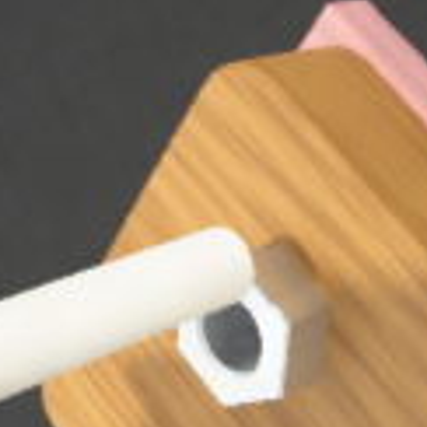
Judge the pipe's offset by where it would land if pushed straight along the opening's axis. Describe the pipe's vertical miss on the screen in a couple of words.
Too far up

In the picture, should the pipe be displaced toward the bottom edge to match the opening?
Yes

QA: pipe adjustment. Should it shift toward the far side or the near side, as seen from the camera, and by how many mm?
Far side, 12.4 mm

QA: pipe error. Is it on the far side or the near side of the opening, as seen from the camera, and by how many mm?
Near side, 12.4 mm
